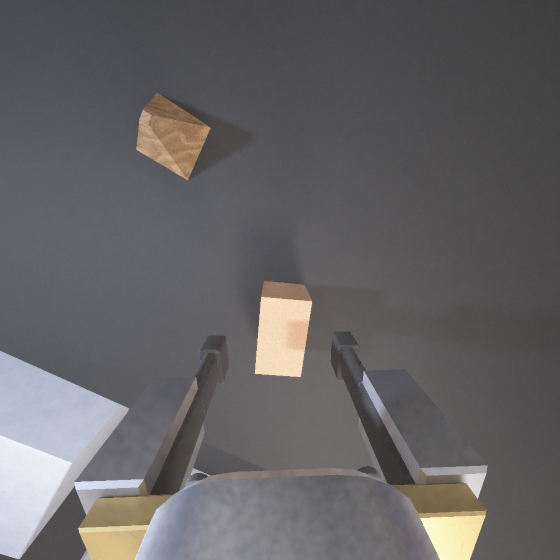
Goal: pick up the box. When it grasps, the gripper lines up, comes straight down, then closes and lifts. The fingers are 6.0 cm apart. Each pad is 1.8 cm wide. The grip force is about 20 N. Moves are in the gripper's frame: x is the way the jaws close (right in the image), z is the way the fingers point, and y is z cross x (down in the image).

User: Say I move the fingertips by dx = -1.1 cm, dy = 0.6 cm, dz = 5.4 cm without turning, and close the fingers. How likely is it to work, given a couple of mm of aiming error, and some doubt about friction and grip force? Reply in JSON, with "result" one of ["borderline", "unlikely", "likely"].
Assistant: {"result": "borderline"}

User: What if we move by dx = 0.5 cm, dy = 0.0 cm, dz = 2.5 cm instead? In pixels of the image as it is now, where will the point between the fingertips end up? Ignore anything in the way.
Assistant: [286, 328]

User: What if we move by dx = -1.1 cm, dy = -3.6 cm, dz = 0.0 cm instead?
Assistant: [257, 290]

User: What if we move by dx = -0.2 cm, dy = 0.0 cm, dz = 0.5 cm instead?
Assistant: [276, 345]
